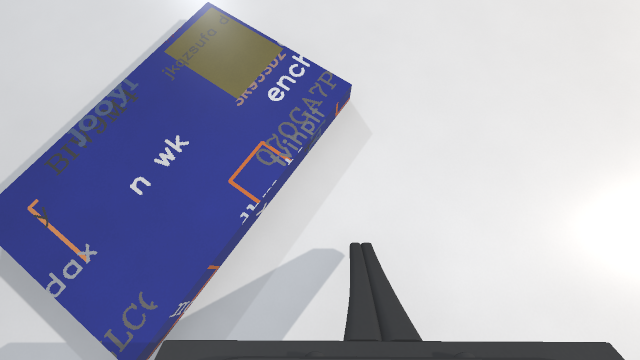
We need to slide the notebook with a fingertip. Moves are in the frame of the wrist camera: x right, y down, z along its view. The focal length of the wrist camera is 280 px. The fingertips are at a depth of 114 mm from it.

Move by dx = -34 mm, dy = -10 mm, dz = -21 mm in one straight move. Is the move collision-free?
Yes

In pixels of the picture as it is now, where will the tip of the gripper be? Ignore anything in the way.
(265, 231)
